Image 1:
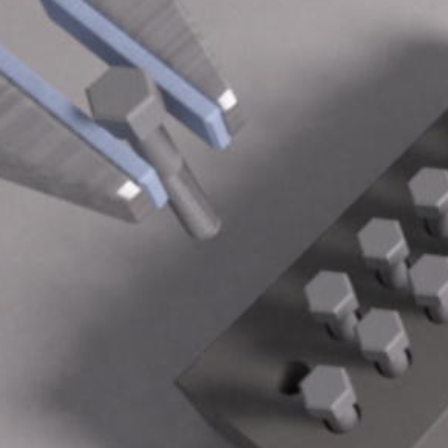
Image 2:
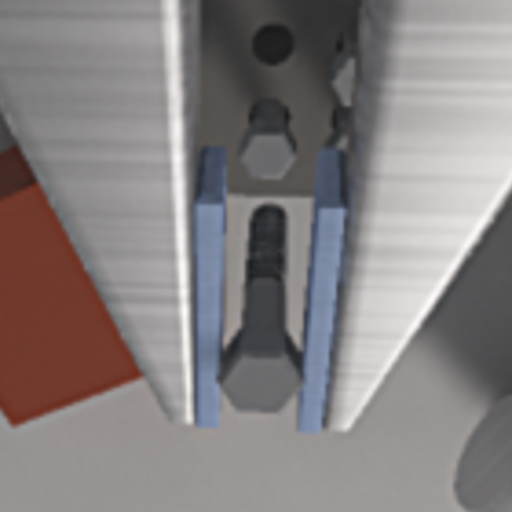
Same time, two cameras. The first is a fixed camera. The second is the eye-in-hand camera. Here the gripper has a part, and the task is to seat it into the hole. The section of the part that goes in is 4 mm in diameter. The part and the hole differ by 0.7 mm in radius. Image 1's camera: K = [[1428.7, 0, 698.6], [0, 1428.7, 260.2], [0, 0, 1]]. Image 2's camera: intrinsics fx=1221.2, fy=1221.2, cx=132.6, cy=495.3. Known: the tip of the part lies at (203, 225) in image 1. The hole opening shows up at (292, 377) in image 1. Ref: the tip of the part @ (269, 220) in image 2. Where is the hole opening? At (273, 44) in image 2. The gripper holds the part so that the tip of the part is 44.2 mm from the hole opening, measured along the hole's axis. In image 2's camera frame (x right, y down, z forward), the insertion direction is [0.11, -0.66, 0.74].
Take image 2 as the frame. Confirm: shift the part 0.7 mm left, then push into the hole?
Yes. It's already straight, so go ahead.
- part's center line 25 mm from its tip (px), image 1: (127, 104)
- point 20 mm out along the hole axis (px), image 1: (254, 318)
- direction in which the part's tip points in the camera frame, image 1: [-0.01, 0.46, 0.89]
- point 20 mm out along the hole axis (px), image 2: (268, 113)
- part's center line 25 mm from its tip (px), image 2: (261, 369)
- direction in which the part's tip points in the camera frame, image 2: [0.11, -0.66, 0.74]
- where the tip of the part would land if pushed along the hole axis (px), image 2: (278, 46)
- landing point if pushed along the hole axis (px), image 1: (296, 375)
